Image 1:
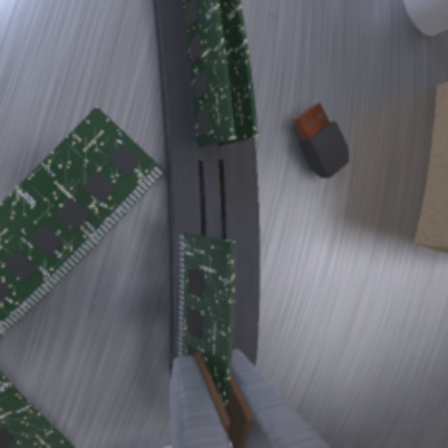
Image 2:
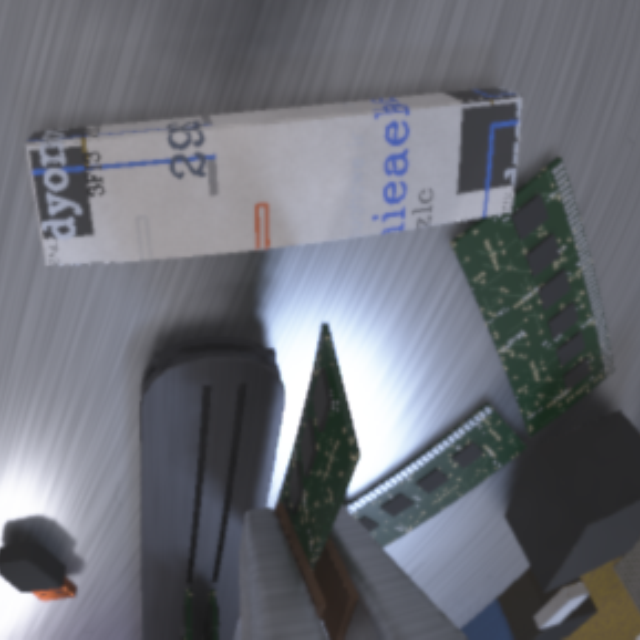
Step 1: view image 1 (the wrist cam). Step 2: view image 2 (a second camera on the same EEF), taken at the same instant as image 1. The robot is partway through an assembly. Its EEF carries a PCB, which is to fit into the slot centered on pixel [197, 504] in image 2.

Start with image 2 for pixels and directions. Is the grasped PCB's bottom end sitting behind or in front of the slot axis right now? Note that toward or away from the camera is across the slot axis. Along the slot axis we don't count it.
in front

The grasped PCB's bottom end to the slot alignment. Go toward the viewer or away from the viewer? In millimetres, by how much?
away, 20.9 mm

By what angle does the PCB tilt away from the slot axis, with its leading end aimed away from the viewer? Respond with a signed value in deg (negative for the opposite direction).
-1.1

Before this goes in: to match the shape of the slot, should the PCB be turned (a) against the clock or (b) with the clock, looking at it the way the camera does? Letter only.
a

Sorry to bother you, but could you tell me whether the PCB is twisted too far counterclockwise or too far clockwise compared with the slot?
Clockwise

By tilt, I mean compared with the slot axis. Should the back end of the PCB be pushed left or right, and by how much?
Right, 5.6°

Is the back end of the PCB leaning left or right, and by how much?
Left, 5.6°
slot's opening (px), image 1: (224, 278)
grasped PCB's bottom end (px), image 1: (179, 353)
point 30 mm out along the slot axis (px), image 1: (260, 297)
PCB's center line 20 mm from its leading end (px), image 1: (202, 374)
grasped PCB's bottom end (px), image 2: (288, 468)
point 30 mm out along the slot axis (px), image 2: (202, 591)
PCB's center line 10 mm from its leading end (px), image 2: (291, 498)
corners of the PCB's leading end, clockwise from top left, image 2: (319, 330), (326, 330), (263, 556), (258, 556)
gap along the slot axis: 9.3 mm
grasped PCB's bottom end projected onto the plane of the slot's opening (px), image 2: (282, 442)
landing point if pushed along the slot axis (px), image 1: (173, 344)

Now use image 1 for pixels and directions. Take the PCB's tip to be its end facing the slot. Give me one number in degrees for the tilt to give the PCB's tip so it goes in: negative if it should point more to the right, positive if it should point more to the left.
-5.3°
